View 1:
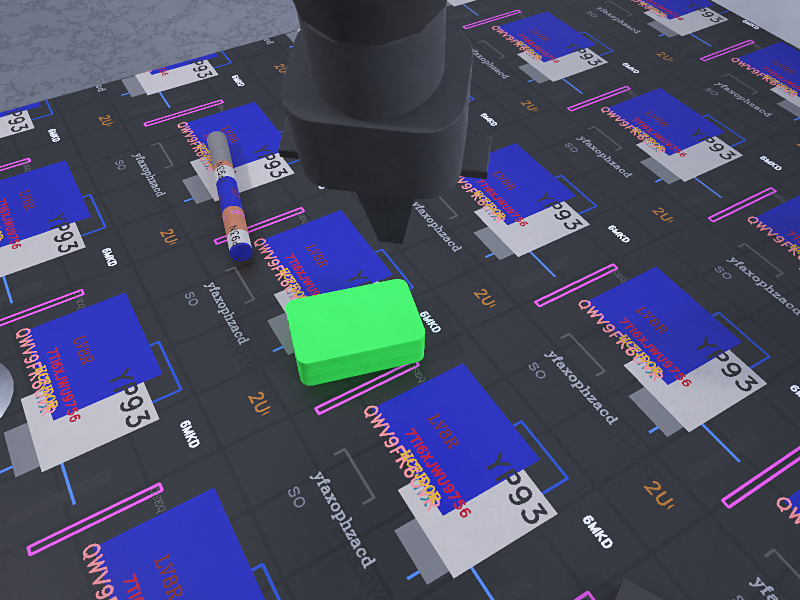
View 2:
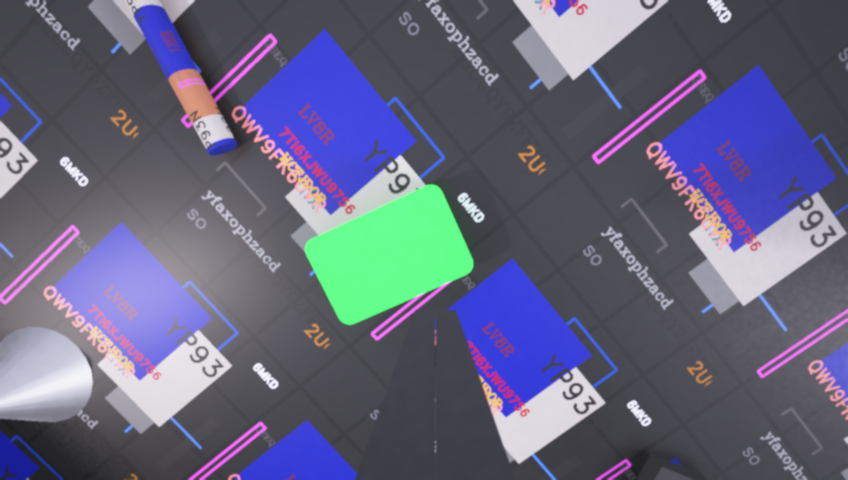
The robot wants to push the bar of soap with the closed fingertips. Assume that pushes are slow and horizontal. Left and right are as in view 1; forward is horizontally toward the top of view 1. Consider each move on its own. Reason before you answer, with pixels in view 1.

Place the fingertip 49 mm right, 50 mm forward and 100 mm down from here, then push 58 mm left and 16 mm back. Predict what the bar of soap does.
Center of mass: [355, 330]
Path: [464, 287] to [379, 305]
Looking along the push, its line passes 19 mm right of the center of mass.
Pushing on the right turns it counterclockwise.
Answer: It slides, and turns counterclockwise by about 10° (seen from above).

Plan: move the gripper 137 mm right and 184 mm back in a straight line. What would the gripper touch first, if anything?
Path of the gripper's tip: [392, 231] to [764, 583]
Height above the table: 110 mm to 110 mm
Nothing is in the way.
Answer: Nothing

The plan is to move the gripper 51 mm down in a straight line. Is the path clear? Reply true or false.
Path of the gripper's tip: [392, 231] to [392, 294]
Height above the table: 110 mm to 59 mm
Nothing is in the way.
Answer: true

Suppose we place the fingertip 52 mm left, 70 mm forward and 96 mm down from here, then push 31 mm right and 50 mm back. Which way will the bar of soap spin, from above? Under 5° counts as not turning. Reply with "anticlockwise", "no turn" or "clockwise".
Center of mass: [355, 330]
Path: [320, 261] to [361, 316]
Looking along the push, its line passes 9 mm left of the center of mass.
Pushing on the left turns it clockwise.
Answer: clockwise

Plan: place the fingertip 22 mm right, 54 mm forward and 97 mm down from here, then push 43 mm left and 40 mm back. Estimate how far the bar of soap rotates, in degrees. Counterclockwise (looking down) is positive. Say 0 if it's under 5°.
Center of mass: [355, 330]
Path: [425, 279] to [360, 324]
Looking along the push, its line passes 1 mm right of the center of mass.
That leaves almost no lever to turn it.
Answer: 0

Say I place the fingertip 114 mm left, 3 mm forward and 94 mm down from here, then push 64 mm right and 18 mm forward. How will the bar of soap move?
Center of mass: [355, 330]
Path: [214, 334] to [317, 313]
Looking along the push, its line passes 18 mm left of the center of mass.
Pushing on the left turns it clockwise.
Answer: It slides, and turns clockwise by about 15° (seen from above).
